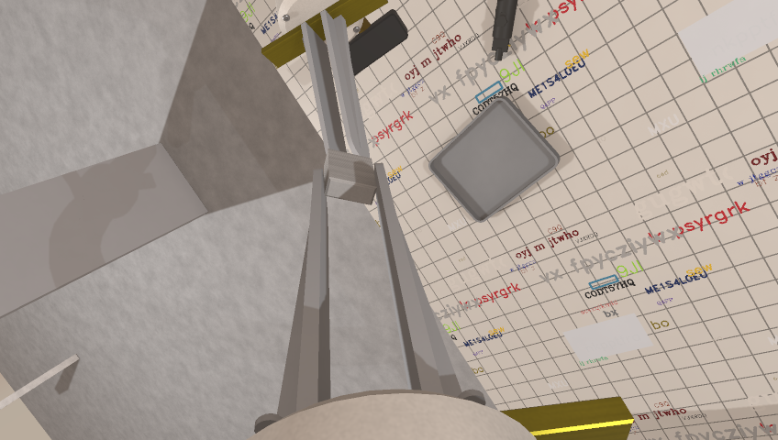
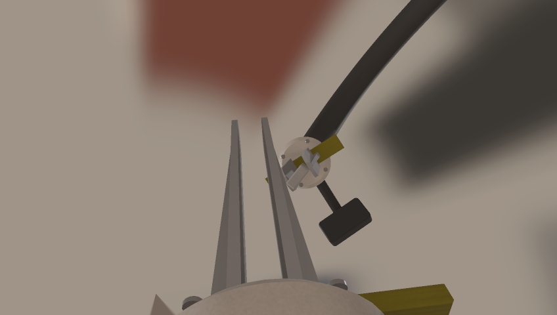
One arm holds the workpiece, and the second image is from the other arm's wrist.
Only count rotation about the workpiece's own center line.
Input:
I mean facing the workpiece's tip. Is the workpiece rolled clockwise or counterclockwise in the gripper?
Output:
Counterclockwise
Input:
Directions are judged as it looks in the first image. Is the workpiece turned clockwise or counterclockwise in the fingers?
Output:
Clockwise
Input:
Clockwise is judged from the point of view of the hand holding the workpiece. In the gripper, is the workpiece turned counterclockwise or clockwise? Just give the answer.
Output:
Clockwise
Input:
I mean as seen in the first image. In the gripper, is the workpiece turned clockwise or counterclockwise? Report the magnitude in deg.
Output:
19 degrees clockwise
